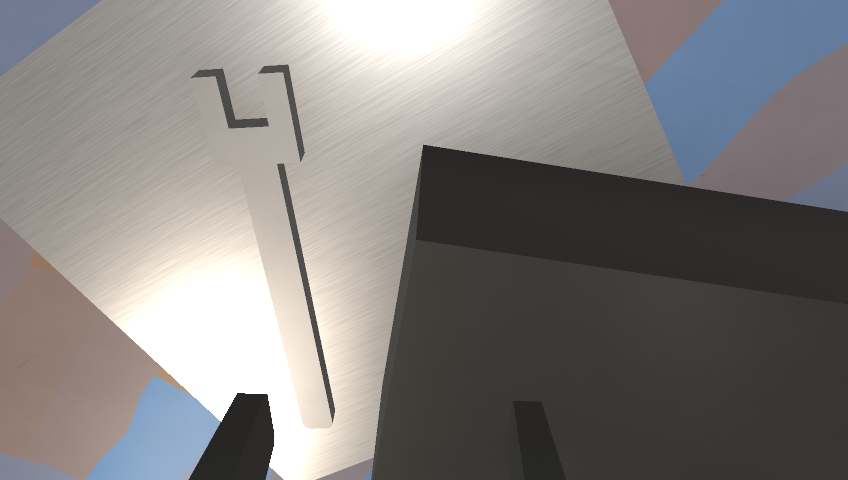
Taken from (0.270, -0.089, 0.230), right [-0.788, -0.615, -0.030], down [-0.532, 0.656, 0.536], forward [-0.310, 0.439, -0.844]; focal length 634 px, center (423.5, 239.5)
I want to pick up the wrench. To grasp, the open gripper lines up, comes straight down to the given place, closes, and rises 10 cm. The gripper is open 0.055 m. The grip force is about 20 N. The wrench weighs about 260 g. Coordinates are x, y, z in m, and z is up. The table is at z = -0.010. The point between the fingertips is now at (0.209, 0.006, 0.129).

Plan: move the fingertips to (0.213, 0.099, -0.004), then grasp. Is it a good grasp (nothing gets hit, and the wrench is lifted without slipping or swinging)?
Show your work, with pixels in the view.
Open fingertips: (229, 298) and (345, 301)
Their height above the table: 0.006 m
Way in: clear.
The fingers overlap it by 0.003 m from their tips.
Width at the pads: 0.016 m
Once gripped, the pads press on it head-on.
Weight: about 260 g
Center of mass: (283, 261), 0.021 m horizontally from the middle of where it's gripped
The pads can hold that.
Answer: Yes

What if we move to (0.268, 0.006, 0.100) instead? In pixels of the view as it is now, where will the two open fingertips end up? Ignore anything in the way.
(88, 213) and (315, 218)
